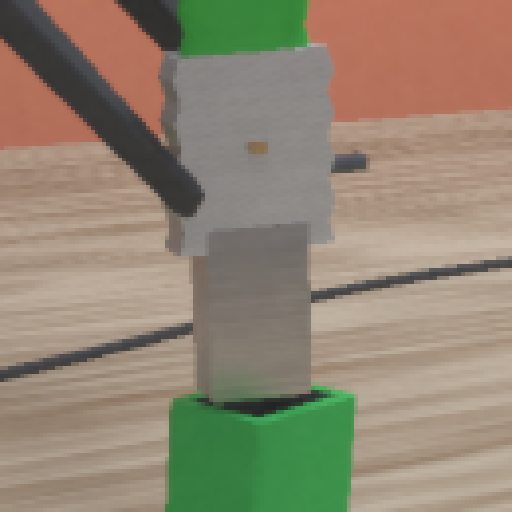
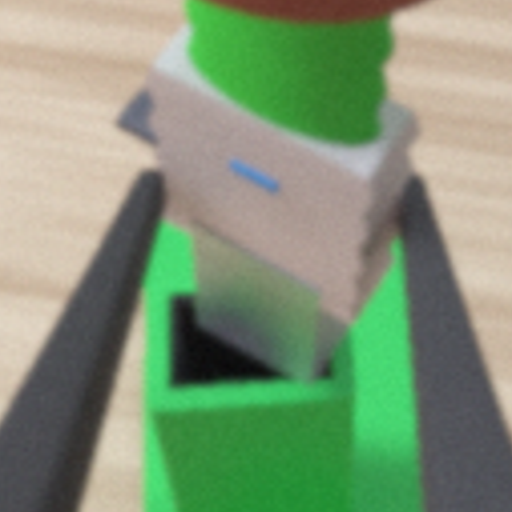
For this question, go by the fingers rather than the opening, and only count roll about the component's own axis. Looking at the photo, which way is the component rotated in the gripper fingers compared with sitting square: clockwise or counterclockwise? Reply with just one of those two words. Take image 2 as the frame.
clockwise
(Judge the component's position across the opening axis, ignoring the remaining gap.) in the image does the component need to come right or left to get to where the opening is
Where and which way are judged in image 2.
left
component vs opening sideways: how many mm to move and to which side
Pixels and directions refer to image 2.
2.7 mm, left
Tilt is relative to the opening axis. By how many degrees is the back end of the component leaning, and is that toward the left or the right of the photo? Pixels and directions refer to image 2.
2°, toward the right.
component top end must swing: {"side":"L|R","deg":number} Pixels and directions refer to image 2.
{"side":"L","deg":2}
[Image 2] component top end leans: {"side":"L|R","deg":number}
{"side":"R","deg":2}
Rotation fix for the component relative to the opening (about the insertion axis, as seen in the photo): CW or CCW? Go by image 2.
CCW
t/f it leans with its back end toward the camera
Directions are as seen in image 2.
true
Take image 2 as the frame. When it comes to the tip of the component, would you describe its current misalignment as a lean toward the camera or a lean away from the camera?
Away
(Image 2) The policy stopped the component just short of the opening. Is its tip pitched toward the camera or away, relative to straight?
Its tip is pitched away from the camera.
